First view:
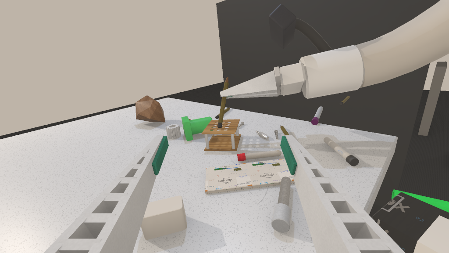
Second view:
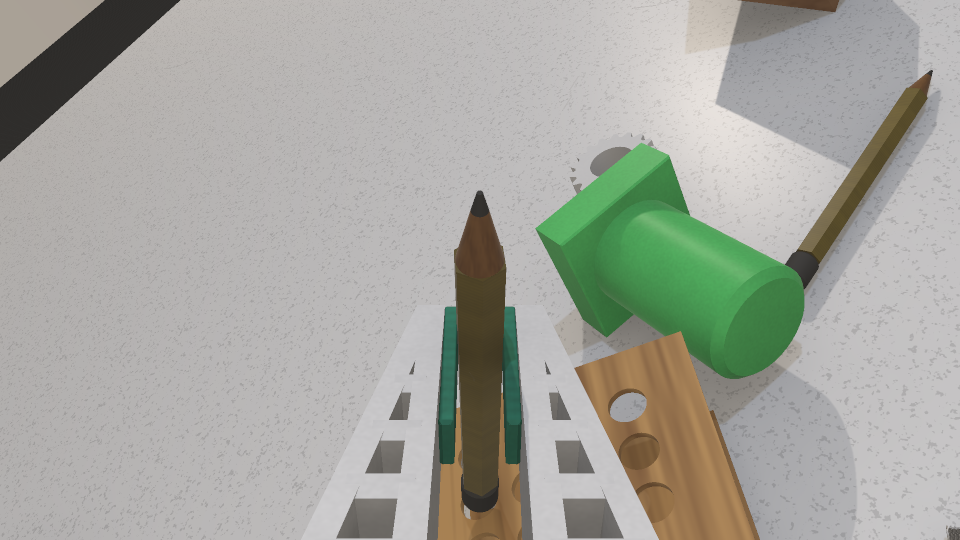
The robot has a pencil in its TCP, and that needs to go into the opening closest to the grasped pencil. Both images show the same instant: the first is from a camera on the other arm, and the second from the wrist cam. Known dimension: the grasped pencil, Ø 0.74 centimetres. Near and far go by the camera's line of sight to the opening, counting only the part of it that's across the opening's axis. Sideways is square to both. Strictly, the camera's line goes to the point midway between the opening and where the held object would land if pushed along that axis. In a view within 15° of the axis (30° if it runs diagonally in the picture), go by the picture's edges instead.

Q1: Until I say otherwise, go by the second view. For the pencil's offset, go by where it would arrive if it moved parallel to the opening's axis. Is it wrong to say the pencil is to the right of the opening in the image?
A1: No
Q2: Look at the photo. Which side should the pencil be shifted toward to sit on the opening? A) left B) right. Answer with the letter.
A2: A
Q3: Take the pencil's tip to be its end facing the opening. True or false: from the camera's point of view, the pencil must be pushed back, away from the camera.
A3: True
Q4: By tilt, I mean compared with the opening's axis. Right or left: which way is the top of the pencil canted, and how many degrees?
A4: Right, 15 degrees
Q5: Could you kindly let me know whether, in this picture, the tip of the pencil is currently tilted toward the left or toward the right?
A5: The tip is tilted toward the left.
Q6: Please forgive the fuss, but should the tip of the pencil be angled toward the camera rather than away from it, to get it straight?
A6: Yes
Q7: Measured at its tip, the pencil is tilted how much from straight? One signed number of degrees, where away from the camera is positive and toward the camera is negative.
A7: +21°
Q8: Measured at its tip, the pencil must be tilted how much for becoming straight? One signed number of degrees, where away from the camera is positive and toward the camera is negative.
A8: -21°
